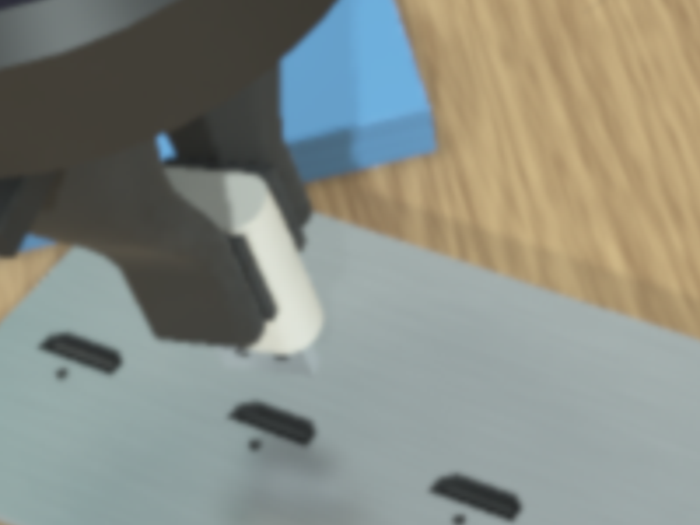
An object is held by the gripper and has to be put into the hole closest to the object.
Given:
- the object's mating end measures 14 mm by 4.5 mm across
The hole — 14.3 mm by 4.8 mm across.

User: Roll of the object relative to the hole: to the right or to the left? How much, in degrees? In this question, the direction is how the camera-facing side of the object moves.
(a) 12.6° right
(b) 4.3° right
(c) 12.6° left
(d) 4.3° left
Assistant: a

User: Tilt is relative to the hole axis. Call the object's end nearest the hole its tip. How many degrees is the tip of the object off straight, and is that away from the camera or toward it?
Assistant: 7.6°, away from the camera

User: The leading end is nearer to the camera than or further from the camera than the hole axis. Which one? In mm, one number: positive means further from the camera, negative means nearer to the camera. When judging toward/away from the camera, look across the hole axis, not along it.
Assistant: 2.2

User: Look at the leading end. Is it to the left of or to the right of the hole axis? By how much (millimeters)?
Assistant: right, 1.6 mm

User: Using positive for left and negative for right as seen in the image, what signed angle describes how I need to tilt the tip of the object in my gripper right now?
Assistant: 8.5°

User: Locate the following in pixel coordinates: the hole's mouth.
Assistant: x=275, y=421

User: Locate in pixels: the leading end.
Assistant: x=274, y=359

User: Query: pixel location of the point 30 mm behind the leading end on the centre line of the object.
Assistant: x=218, y=237

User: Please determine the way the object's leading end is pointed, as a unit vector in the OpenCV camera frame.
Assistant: [0.12, 0.72, 0.69]

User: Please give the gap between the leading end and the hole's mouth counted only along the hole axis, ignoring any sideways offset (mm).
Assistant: 10.3 mm

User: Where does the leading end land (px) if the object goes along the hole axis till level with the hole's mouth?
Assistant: x=284, y=408

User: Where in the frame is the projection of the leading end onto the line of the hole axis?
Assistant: x=265, y=372

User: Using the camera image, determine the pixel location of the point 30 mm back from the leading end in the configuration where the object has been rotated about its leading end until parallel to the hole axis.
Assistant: x=246, y=208
